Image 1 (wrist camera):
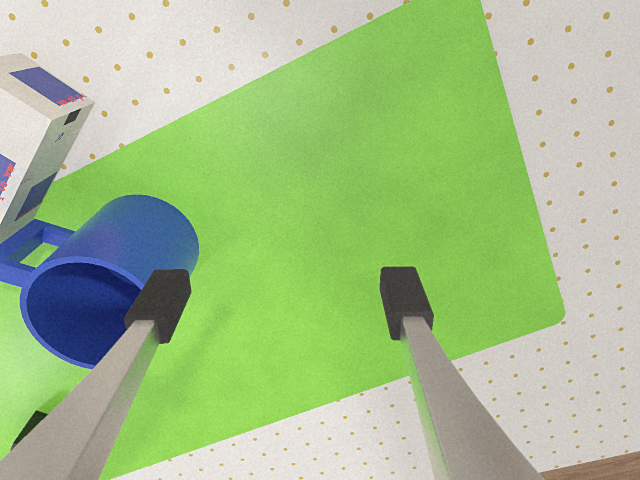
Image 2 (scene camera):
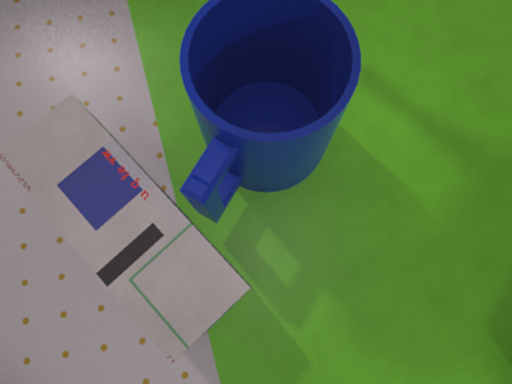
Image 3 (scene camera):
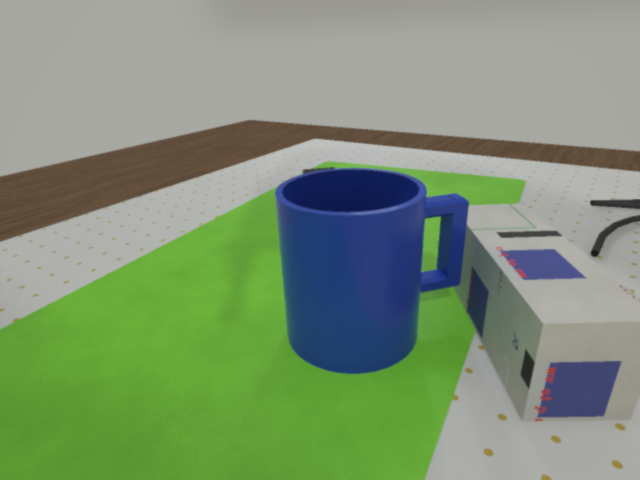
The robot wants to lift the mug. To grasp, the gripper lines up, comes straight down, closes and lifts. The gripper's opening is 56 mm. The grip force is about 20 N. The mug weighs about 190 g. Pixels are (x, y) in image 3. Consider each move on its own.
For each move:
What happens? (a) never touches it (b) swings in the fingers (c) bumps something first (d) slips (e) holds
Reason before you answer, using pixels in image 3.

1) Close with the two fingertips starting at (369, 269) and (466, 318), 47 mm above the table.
Way in: clear.
The fingers overlap it by 38 mm from their tips.
Width at the pads: 3 mm
Once gripped, the pads press on it head-on.
Weight: about 190 g
Center of mass: (361, 271), 34 mm horizontally from the middle of where it's gripped
The pads can hold that.
Answer: e

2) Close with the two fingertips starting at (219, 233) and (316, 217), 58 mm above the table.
Way in: a finger hits the mug at (317, 171).
Answer: c

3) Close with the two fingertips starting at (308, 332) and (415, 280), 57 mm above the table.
Way in: clear.
Between the pads: nothing. They close 11 mm to the side of it.
Answer: a

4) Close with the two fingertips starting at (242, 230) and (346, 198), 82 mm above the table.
Way in: clear.
The fingers overlap it by 3 mm from their tips.
Width at the pads: 4 mm
Once gripped, the pads press on it head-on.
Weight: about 190 g
Center of mass: (361, 271), 41 mm horizontally from the middle of where it's gripped
The pads can hold that.
Answer: e

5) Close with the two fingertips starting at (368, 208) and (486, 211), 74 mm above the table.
Way in: clear.
The fingers overlap it by 11 mm from their tips.
Width at the pads: 3 mm
Once gripped, the pads press on it head-on.
Weight: about 190 g
Center of mass: (361, 271), 29 mm horizontally from the middle of where it's gripped
The pads can hold that.
Answer: e

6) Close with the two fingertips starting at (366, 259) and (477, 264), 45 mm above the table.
Way in: a finger hits the box at (499, 260).
Answer: c

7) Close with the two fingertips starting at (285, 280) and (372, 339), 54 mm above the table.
Way in: clear.
Between the pads: nothing. They close 7 mm to the side of it.
Answer: a
